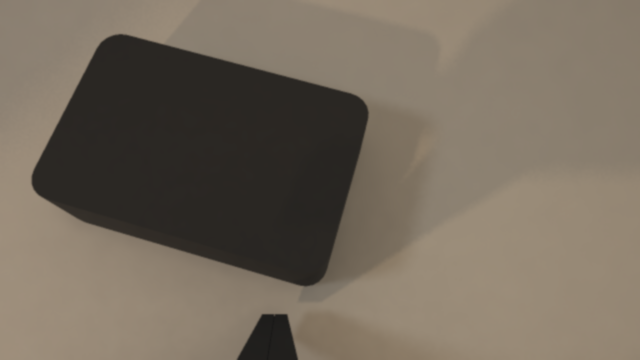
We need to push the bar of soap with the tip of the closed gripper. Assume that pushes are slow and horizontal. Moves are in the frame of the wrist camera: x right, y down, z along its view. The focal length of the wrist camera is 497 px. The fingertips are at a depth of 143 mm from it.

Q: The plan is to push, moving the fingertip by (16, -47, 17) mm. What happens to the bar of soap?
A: It slides, and turns counterclockwise by about 35° (seen from above).

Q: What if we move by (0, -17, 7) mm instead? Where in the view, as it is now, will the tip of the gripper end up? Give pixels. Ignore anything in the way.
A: (277, 263)
